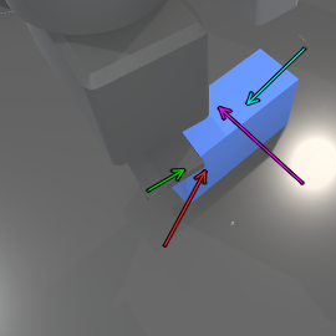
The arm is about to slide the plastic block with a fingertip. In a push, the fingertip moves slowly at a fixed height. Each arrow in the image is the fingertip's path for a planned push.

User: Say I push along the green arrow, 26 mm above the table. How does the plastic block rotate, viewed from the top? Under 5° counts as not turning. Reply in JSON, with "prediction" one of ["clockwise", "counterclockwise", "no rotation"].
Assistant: {"prediction": "no rotation"}
